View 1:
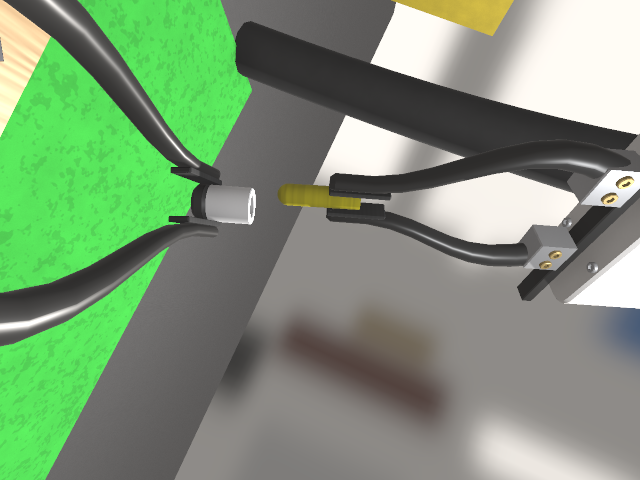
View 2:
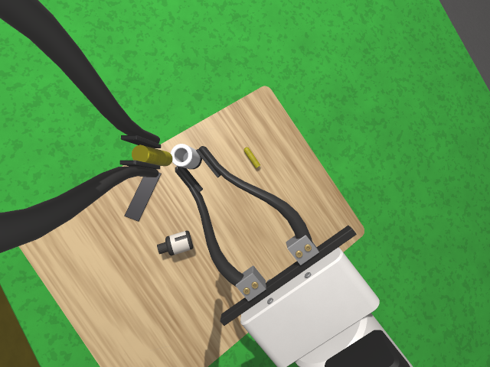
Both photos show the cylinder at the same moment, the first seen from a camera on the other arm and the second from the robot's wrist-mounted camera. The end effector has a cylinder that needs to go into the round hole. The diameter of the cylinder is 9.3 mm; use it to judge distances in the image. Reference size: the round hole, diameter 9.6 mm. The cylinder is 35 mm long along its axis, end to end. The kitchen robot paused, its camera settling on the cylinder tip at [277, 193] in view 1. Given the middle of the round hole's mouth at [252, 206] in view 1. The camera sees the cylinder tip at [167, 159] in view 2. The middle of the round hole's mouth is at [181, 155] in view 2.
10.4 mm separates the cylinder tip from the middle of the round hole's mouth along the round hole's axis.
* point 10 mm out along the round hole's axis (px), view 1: [275, 208]
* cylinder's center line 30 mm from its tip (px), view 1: [347, 198]
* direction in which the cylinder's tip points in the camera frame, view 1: [-1.00, -0.07, 0.03]
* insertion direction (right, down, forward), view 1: [-1.00, -0.07, -0.03]
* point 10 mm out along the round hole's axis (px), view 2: [175, 152]
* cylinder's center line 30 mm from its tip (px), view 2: [145, 155]
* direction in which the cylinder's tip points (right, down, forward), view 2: [0.10, -0.02, 1.00]
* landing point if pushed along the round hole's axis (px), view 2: [174, 161]
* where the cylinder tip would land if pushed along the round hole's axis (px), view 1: [253, 191]

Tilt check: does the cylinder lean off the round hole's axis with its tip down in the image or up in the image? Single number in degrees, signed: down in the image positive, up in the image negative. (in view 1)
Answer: 1

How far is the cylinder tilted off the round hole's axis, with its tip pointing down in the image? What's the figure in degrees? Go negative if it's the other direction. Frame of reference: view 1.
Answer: 1

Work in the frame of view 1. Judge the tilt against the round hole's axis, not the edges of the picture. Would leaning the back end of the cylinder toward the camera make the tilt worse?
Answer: Yes

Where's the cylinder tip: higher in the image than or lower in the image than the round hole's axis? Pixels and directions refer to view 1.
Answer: higher

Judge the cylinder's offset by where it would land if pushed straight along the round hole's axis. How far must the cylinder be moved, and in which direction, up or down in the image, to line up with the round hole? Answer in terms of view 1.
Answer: 6.1 mm down

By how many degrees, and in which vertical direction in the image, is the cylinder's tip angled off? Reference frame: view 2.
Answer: 2° up

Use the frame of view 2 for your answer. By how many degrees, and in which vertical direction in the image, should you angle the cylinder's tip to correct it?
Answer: 2° down
